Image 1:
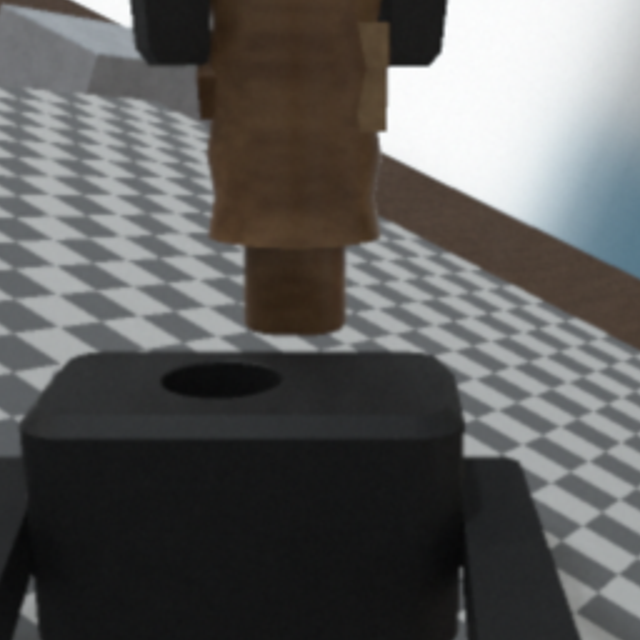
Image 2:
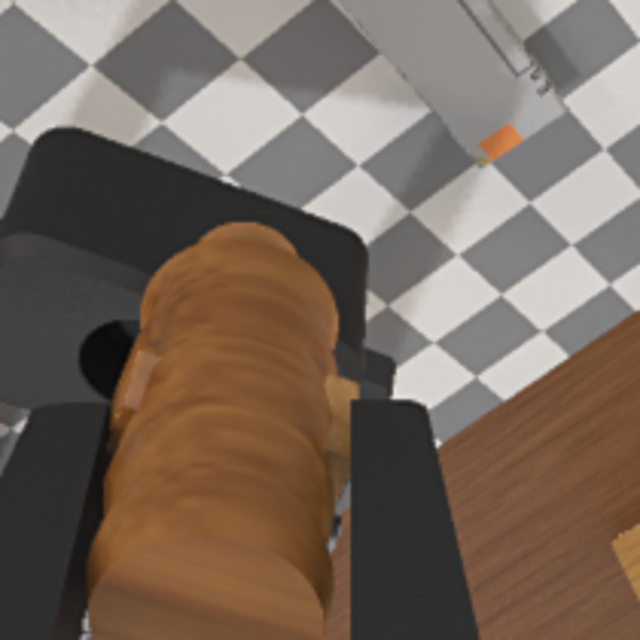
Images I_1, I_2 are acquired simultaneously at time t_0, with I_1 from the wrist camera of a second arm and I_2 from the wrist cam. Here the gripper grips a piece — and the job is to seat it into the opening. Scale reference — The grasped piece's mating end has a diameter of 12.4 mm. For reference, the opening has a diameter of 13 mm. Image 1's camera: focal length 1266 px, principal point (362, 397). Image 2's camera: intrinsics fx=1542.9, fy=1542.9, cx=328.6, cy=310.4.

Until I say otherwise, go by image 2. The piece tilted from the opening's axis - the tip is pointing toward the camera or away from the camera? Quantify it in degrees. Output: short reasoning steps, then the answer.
If it were straight, the piece would be seen about 35° from end-on
It's seen about 32° from end-on
Its tail end leans 35 - 32 = 3° toward the camera, so its tip points away from the camera
Answer: away, 3°
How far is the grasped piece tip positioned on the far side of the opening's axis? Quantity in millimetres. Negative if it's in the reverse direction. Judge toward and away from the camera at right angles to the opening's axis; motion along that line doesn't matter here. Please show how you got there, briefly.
Image 2: tip at (245, 268), opening at (134, 365)
Image 1: tip at (295, 326), opening at (221, 378)
Let g be the gap along the axis, d the offset away from image 2's camera, and s the offset to the right in image 2
s ≈ 10.1 mm
In image 2 it looks -13.1 mm out along the axis: 0.64 g + 0.77 d - 0.03 s = -13.1
In image 1 it looks 6.0 mm out along the axis: 0.95 g - 0.31 d + 0.02 s = 6.0
Solving: g = 0.5 mm, d = -17.1 mm
Answer: -17.1
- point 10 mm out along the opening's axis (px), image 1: (218, 288)
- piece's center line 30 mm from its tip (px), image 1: (294, 72)
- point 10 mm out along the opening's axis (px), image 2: (120, 421)
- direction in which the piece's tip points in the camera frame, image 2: [0.01, -0.54, 0.84]
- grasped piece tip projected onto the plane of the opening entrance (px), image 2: (245, 265)
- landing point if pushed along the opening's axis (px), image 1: (295, 331)
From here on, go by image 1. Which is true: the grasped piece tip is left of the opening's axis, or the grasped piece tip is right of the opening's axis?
right
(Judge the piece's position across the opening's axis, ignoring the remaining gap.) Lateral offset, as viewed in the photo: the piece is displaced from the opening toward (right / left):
Right
